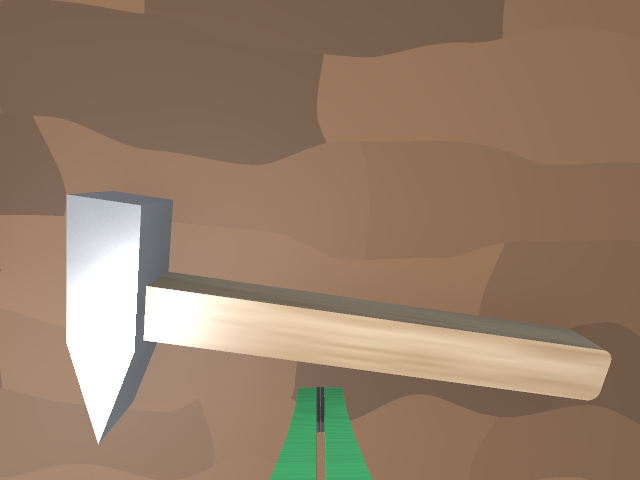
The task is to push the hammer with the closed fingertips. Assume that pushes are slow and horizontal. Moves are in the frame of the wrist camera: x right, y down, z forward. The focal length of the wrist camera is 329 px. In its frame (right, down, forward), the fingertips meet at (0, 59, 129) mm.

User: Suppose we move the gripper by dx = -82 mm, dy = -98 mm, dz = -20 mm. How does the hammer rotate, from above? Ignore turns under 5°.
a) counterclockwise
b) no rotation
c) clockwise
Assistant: a
